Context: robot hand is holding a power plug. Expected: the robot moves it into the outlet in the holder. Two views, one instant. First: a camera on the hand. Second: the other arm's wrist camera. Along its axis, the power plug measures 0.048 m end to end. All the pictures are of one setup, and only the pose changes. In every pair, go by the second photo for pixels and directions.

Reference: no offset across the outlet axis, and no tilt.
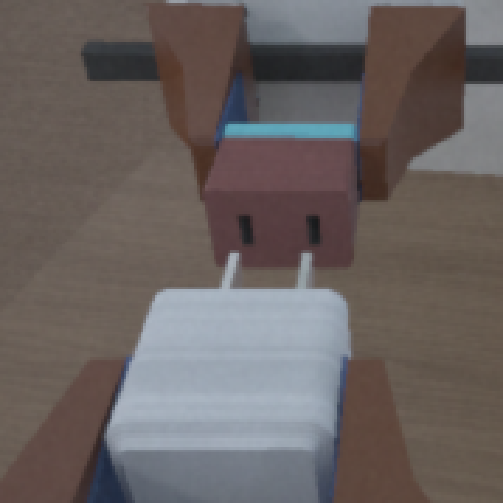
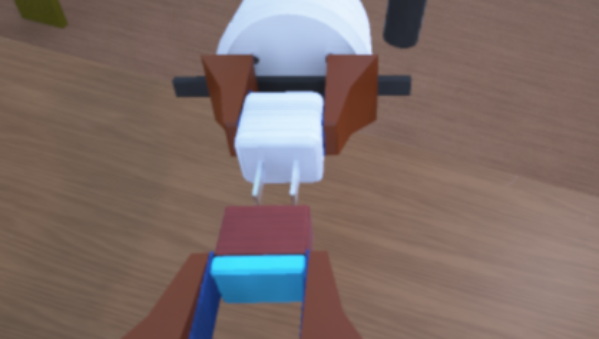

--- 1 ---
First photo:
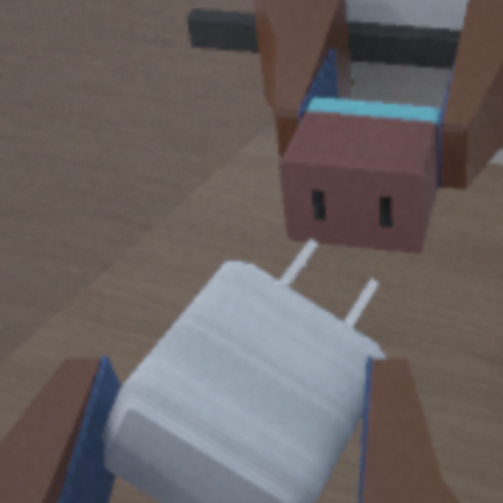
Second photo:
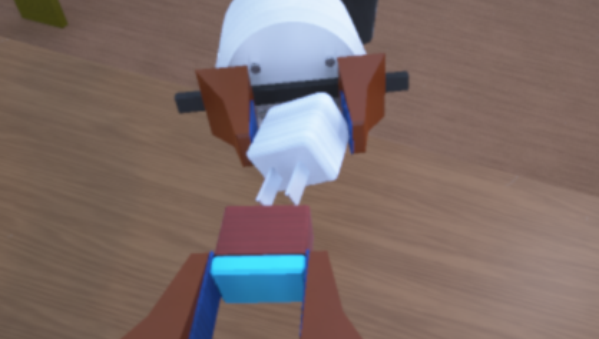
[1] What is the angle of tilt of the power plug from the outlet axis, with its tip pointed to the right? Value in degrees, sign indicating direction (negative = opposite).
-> -11
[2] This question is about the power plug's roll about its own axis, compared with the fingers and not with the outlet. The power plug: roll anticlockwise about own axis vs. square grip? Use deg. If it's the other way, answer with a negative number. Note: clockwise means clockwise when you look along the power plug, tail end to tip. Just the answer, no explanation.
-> -26
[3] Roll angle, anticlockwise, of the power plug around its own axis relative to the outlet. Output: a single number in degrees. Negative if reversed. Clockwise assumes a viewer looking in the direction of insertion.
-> -26
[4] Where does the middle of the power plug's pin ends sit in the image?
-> (276, 203)
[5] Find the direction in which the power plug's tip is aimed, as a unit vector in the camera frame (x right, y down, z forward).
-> [-0.17, 0.71, -0.68]

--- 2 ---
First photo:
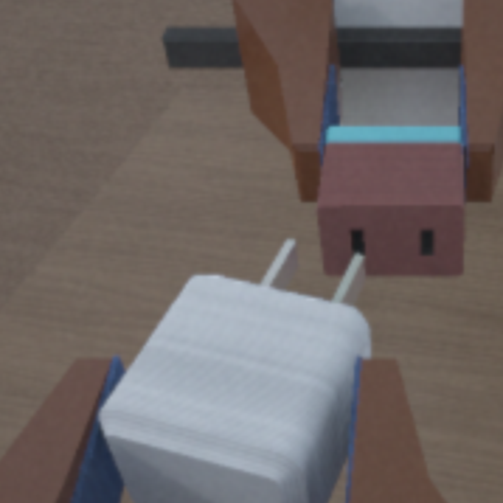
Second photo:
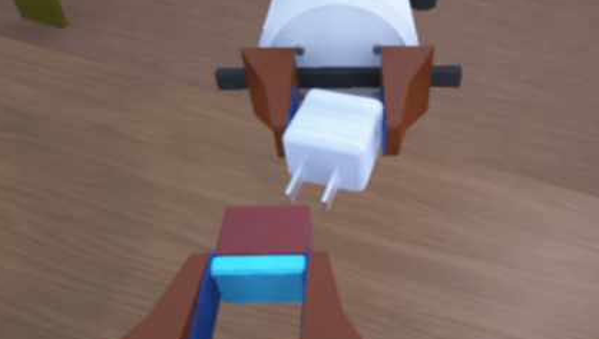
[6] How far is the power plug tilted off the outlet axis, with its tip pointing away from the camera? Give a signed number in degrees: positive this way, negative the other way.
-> 4
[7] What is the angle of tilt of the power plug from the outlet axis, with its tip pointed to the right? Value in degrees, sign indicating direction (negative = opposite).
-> -16
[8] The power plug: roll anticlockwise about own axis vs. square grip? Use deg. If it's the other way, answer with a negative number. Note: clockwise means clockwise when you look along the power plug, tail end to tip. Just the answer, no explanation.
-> 0
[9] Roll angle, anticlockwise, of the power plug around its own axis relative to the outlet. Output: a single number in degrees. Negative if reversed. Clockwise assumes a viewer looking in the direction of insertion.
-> -1
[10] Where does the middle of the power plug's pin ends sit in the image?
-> (306, 203)
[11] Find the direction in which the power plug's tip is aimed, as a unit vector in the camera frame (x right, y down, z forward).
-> [-0.26, 0.71, -0.65]
